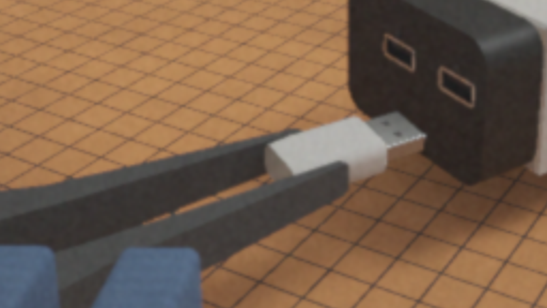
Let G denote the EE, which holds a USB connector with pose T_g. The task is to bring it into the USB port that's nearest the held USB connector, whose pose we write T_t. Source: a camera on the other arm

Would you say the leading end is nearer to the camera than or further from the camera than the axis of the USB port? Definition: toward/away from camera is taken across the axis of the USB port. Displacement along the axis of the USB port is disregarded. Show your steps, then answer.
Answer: Leading end at (410, 130), USB port at (456, 86)
Gap along the axis ≈ 14.1 mm
Pushed straight in, it lands at (454, 115)
Its miss has a component of 10.8 px further from the camera
Scale that way ≈ 2.25 px/mm
Offset = 10.8 / 2.25 = 4.8 mm
Answer: Further
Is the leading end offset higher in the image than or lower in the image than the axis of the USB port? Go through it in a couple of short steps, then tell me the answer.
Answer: Leading end at (410, 130), USB port at (456, 86)
Gap along the axis ≈ 14.1 mm
Pushed straight in, it lands at (454, 115)
Its miss has a component of 26.5 px toward the bottom of the picture
Scale that way ≈ 3.97 px/mm
Offset = 26.5 / 3.97 = 6.7 mm
Answer: Lower
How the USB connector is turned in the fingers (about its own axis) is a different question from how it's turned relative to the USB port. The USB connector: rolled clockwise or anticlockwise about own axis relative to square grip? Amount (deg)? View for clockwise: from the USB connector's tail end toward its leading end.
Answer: 6° clockwise
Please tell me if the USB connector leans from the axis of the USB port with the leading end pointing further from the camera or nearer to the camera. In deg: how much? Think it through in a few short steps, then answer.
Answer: If it were straight, the USB connector would be seen about 58° from end-on
It's seen about 59° from end-on
Its tail end leans 59 - 58 = 1° further from the camera, so its leading end points nearer to the camera
Answer: 1° nearer
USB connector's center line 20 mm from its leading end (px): (341, 152)
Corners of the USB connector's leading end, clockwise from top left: (397, 111), (425, 135), (423, 150), (396, 126)
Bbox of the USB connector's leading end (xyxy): [396, 111, 425, 150]
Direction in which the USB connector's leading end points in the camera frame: [0.81, -0.17, 0.56]
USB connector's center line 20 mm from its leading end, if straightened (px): (342, 153)
